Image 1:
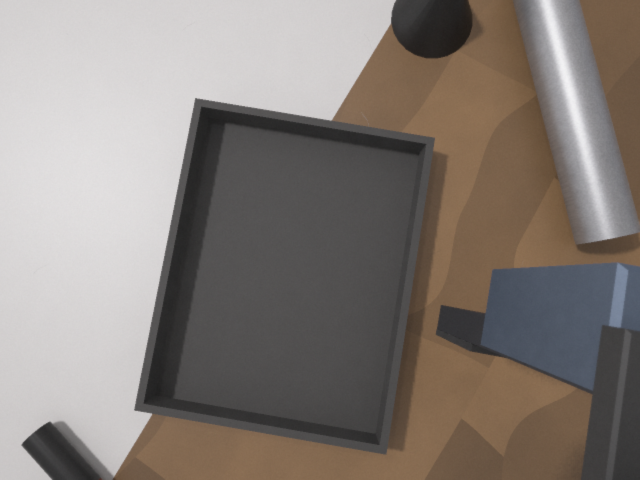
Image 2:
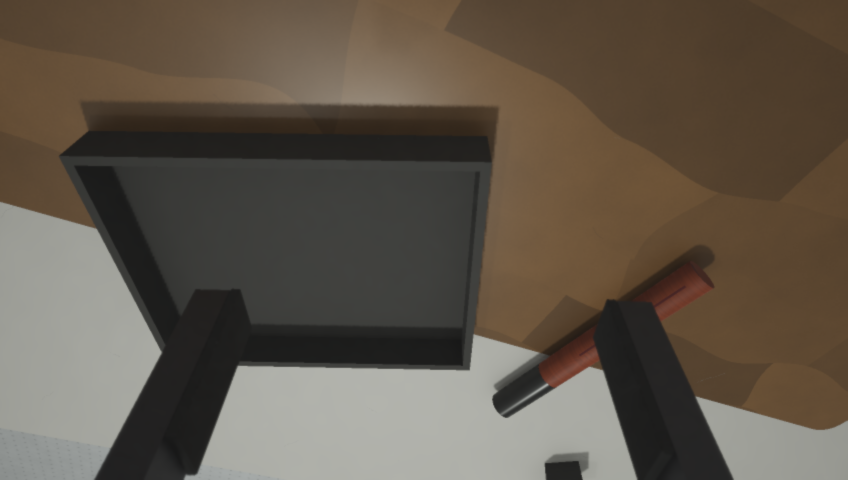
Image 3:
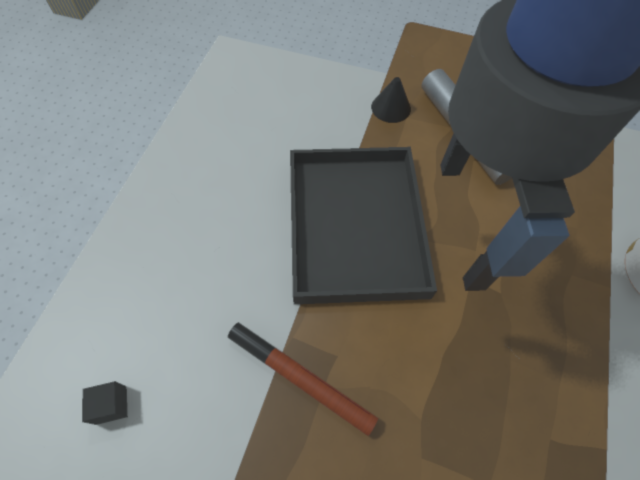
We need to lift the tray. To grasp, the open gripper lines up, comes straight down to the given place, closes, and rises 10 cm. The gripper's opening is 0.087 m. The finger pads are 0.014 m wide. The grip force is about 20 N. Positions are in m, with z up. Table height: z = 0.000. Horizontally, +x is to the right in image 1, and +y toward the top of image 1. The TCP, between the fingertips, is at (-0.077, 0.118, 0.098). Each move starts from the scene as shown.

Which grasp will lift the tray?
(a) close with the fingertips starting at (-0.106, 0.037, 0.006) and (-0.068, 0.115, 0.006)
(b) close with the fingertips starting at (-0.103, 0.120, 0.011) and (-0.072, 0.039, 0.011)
(b)

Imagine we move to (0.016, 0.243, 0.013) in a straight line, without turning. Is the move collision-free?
No.

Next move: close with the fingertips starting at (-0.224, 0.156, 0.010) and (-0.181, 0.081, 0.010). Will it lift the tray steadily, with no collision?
No.

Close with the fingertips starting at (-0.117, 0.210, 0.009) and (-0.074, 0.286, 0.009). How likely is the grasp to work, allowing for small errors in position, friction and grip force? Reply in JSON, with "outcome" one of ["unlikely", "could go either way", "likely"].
{"outcome": "likely"}

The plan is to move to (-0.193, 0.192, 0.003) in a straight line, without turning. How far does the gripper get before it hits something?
About 0.155 m

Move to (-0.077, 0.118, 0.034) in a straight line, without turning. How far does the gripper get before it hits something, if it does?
All the way
